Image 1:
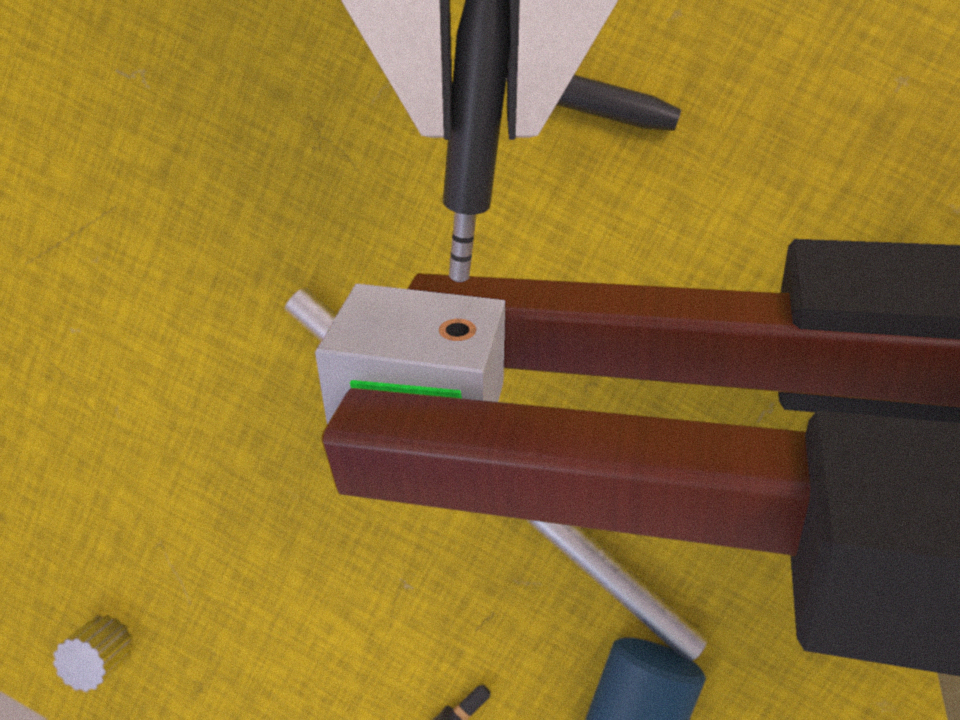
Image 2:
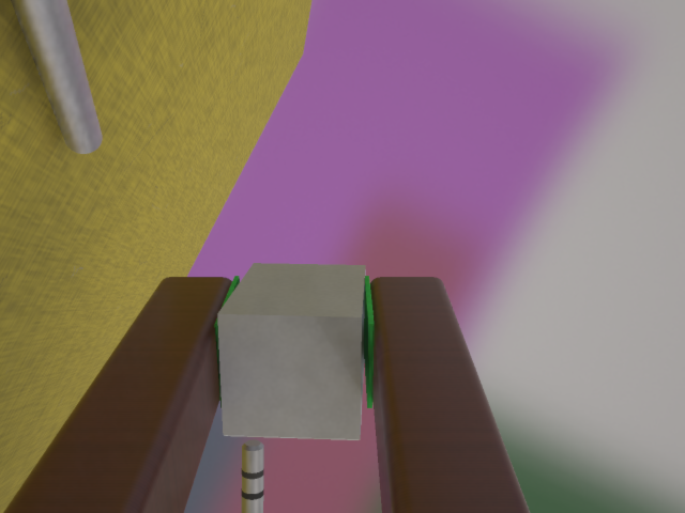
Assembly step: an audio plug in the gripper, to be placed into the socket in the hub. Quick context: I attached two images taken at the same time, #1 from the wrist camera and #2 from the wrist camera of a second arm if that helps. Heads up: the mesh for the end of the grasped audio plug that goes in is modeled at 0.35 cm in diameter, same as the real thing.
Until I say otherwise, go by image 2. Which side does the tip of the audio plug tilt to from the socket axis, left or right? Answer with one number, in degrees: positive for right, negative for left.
2
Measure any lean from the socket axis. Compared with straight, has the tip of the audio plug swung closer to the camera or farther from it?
farther
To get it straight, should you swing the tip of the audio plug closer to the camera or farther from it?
closer
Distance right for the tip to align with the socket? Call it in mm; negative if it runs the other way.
7.1
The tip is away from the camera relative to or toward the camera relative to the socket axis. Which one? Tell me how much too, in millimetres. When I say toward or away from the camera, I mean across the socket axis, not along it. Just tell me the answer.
away, 2.5 mm
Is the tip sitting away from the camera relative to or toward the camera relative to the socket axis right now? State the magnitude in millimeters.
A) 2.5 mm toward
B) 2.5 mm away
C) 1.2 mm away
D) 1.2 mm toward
B
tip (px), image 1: (458, 277)
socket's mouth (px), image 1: (457, 329)
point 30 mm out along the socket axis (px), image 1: (453, 157)
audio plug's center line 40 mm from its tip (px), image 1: (484, 31)
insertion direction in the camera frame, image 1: [0.00, 0.79, 0.61]
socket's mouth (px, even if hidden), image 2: (298, 418)
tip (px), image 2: (253, 443)
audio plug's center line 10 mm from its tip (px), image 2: (252, 501)
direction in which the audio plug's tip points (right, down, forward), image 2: [0.03, -0.99, -0.15]
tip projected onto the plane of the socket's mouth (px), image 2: (252, 413)
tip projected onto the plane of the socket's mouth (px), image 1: (459, 303)
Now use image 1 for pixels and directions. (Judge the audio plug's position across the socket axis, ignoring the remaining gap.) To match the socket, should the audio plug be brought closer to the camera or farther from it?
Closer
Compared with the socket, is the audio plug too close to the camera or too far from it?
Too far
